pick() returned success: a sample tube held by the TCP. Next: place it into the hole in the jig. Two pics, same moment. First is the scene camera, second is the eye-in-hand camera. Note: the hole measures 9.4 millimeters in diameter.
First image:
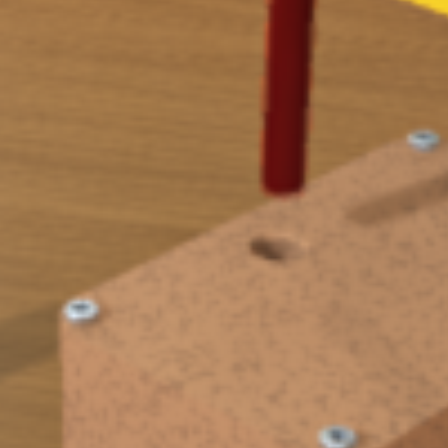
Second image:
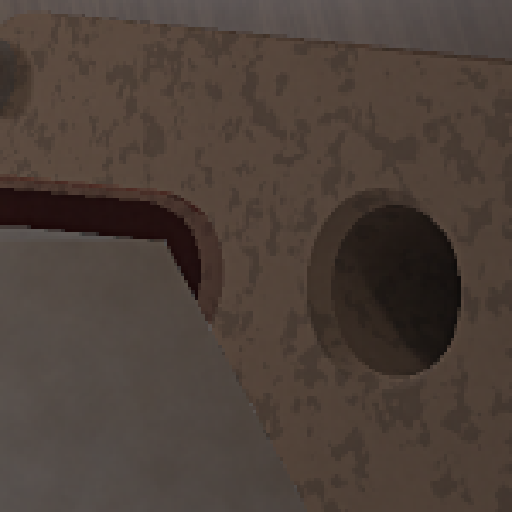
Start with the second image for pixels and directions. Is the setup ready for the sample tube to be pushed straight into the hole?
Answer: Yes. It's lined up and straight, so guide it straight in.
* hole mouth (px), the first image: (278, 246)
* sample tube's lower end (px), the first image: (282, 190)
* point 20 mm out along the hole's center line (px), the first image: (283, 146)
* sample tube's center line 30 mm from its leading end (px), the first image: (290, 34)
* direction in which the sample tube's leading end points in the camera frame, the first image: [-0.01, 0.84, 0.54]
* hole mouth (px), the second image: (378, 288)
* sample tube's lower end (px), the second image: (176, 272)
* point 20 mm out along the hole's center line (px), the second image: (18, 253)
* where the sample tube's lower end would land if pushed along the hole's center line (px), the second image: (380, 292)
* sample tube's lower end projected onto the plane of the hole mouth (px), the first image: (280, 246)
